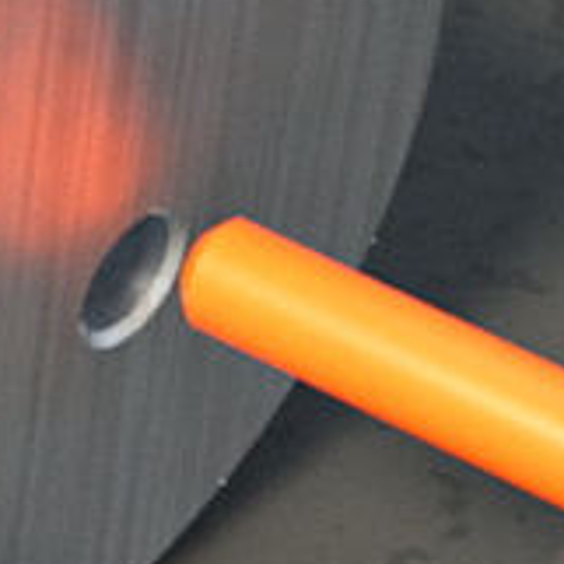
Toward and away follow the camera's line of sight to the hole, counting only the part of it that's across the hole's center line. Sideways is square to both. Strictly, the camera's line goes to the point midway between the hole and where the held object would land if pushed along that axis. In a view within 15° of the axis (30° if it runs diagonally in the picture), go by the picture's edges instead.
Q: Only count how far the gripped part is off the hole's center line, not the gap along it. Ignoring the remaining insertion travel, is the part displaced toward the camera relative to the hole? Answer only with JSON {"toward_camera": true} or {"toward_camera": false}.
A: {"toward_camera": false}
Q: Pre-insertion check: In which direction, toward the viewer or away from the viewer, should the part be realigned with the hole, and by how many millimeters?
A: Toward the viewer, 1.1 mm
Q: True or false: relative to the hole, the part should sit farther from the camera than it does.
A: False
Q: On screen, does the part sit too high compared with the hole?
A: Yes
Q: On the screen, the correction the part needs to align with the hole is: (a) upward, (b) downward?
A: (b) downward
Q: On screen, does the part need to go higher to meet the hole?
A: No
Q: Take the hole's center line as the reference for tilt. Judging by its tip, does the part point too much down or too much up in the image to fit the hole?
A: down
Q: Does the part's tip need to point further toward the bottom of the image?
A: No
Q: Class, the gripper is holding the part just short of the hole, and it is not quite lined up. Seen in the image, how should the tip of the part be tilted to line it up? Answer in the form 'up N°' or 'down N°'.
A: up 7°
